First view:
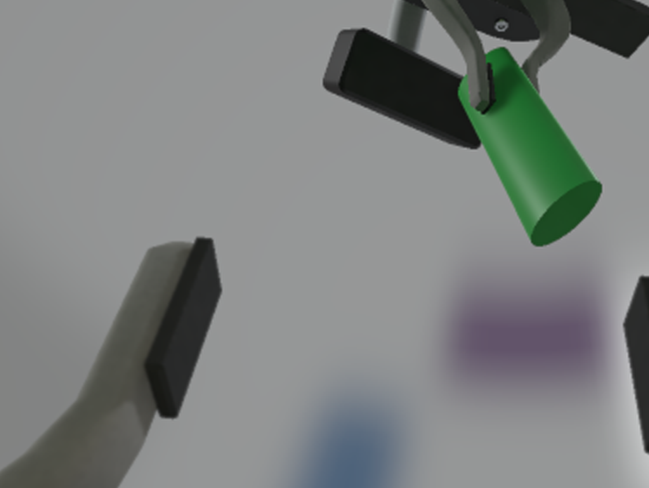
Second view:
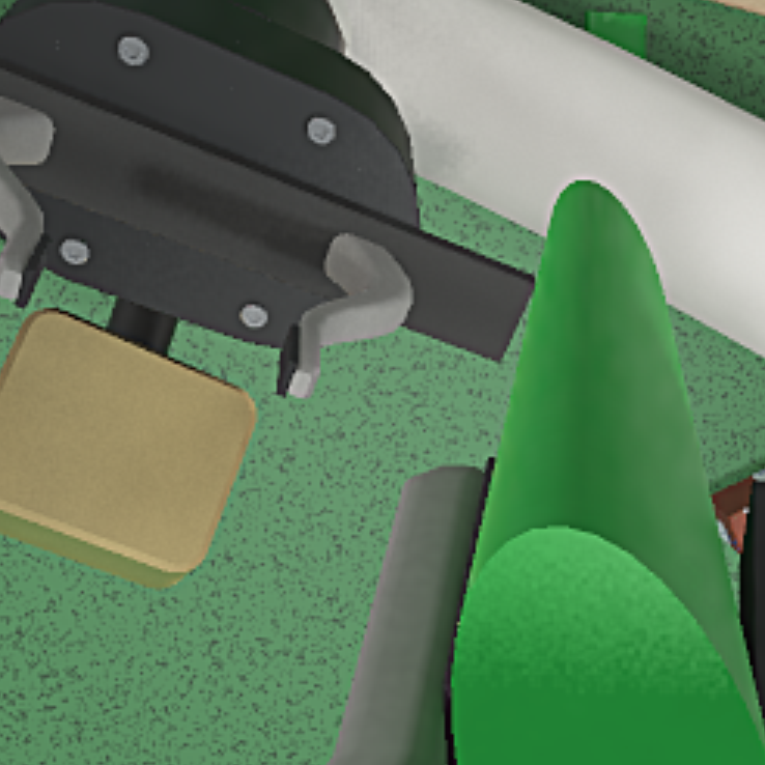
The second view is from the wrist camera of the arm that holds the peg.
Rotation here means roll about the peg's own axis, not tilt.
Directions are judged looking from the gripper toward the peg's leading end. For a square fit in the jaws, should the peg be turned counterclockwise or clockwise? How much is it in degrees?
clockwise, 19.6 deg
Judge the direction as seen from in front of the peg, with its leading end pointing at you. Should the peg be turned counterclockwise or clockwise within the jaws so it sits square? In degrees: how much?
counterclockwise, 19.6 deg
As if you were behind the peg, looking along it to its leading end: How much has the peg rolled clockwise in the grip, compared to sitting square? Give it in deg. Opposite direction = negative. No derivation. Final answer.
-19.6
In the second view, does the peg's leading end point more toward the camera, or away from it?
away
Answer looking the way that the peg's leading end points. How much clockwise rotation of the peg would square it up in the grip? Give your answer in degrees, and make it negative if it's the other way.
19.6
